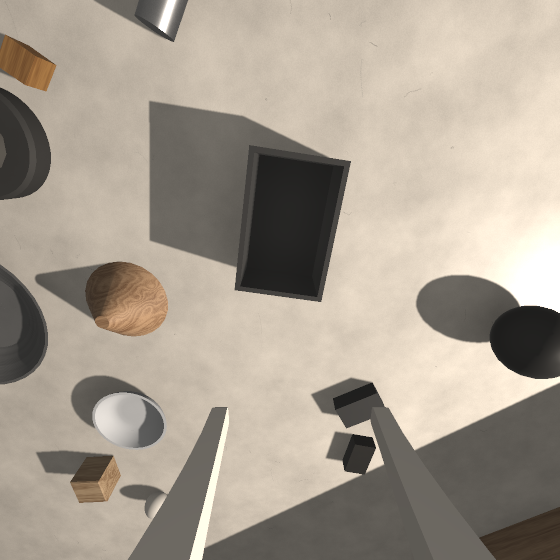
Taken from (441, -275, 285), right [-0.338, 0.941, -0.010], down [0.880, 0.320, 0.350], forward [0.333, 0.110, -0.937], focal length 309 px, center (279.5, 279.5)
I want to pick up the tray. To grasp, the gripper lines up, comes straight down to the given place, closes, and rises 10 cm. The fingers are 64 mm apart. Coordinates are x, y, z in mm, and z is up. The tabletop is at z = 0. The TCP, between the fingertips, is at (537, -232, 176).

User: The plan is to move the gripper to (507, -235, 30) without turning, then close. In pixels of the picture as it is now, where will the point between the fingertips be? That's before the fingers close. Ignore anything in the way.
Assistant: (300, 258)

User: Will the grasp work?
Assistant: Yes.
